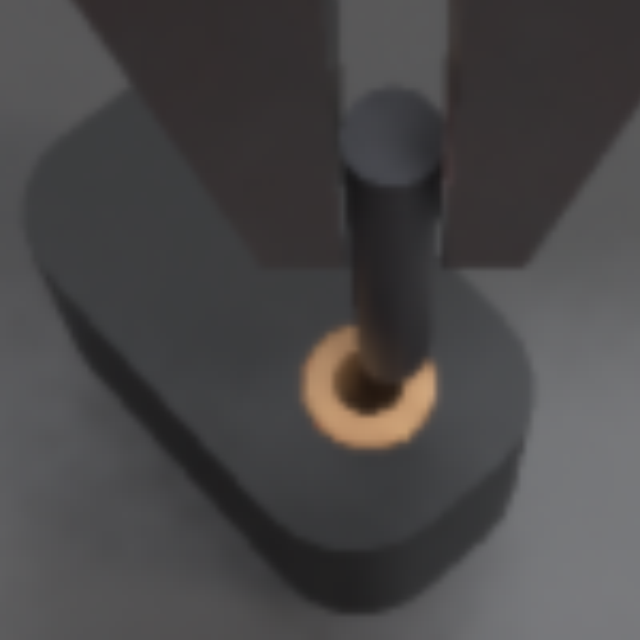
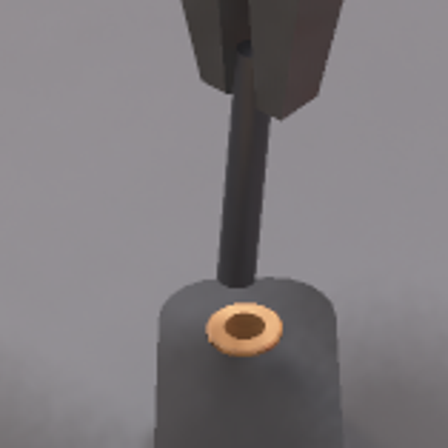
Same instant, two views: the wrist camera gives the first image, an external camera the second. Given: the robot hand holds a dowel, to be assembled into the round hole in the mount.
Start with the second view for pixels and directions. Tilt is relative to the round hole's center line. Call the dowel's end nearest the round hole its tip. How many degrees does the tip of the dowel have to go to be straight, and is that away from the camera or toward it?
5°, away from the camera
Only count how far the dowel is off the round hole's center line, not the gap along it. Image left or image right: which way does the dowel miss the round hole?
Image left
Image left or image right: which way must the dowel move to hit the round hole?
Image right
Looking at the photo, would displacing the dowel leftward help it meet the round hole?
No
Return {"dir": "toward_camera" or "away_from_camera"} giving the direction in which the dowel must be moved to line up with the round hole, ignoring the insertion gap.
{"dir": "toward_camera"}
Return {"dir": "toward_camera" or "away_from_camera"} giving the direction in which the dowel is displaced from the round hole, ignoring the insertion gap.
{"dir": "away_from_camera"}
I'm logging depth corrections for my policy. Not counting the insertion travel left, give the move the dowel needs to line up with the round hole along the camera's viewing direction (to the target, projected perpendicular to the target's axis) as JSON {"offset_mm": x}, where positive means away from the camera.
{"offset_mm": -2}
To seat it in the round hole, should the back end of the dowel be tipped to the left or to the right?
left
